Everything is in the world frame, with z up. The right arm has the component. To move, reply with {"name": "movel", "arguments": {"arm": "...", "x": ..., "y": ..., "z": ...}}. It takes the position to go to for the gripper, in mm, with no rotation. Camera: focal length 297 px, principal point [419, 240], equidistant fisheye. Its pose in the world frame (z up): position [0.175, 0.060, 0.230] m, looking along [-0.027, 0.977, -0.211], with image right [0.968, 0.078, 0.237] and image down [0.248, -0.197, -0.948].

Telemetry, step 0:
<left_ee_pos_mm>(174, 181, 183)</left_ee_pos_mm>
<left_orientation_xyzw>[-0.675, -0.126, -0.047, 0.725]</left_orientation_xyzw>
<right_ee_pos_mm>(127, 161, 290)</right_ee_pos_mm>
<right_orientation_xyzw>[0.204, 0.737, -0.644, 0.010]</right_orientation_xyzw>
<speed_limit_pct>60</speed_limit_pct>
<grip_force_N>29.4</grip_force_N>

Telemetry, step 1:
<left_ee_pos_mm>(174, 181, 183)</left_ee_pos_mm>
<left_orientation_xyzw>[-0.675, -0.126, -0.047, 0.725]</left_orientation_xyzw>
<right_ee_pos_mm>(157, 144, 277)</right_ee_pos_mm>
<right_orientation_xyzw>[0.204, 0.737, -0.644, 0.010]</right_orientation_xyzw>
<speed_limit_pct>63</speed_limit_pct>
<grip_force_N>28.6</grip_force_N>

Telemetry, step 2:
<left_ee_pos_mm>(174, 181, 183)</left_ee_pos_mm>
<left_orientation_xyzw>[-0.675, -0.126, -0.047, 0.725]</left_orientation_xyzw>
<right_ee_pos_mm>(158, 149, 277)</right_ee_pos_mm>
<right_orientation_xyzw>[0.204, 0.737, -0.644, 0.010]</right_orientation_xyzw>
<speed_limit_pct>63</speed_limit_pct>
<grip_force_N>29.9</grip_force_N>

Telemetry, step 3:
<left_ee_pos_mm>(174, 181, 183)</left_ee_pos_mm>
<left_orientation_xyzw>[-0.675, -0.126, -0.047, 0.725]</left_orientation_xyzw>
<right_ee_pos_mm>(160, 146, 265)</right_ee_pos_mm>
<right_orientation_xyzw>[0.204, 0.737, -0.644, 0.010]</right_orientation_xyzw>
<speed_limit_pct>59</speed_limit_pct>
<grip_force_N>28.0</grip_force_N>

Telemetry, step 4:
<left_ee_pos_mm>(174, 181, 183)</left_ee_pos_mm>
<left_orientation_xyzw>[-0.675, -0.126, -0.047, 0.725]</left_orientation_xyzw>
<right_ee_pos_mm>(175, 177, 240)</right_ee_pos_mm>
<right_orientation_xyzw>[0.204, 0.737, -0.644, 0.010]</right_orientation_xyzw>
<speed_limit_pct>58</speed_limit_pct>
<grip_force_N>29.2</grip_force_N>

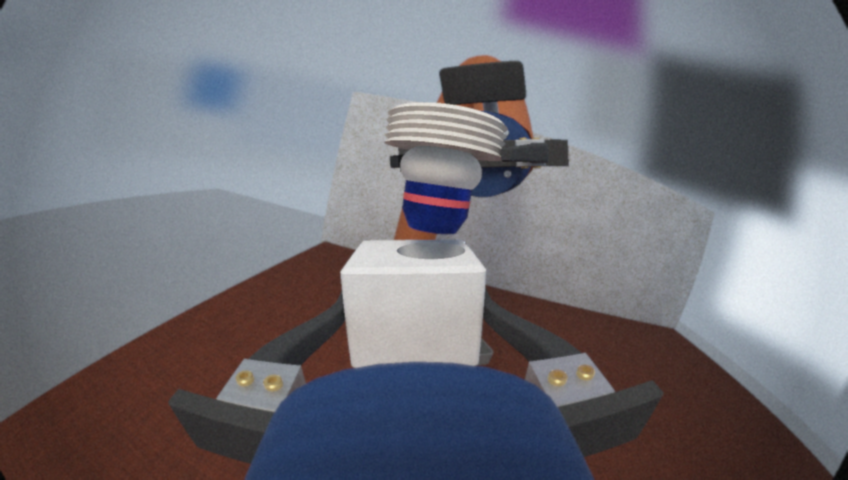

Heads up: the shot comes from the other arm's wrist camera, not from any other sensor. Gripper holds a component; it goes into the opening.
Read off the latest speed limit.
58%

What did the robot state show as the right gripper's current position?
(175, 177, 240)

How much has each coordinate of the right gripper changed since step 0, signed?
(48, 16, -50)
